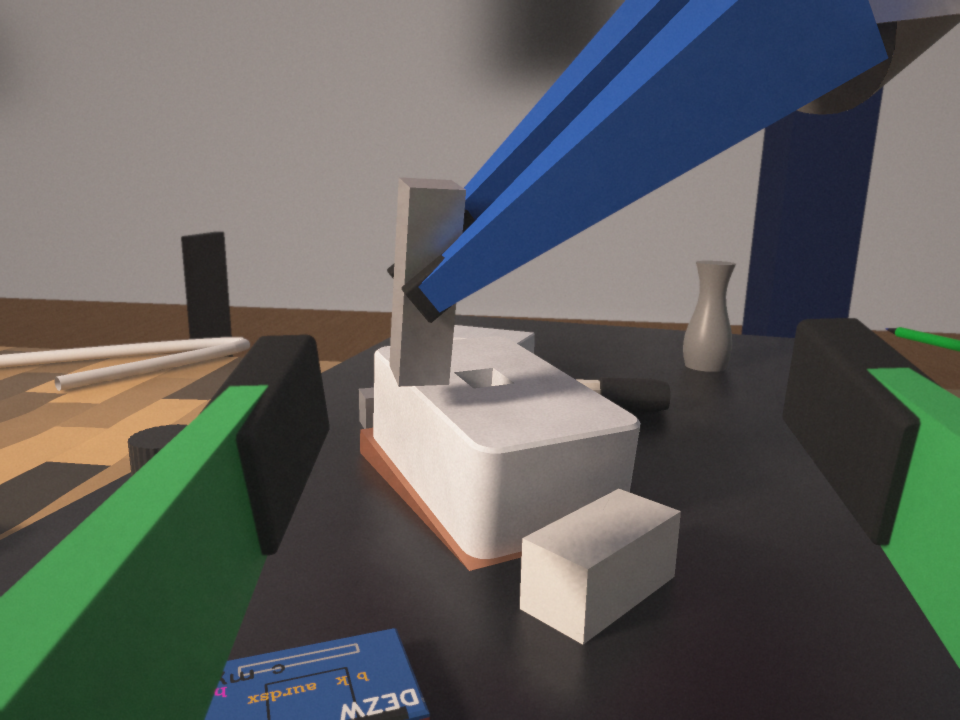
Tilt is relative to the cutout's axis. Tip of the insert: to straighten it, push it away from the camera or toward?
Toward
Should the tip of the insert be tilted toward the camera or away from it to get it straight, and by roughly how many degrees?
Toward the camera, 3.5°
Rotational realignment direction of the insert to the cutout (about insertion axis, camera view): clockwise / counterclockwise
counterclockwise
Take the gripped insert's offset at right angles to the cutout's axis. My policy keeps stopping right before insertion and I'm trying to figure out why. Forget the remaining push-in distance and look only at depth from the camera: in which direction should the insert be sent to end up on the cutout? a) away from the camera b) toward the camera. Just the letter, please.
a
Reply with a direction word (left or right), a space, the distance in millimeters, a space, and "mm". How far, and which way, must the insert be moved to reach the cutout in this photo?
right 20 mm
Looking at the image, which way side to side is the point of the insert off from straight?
Left
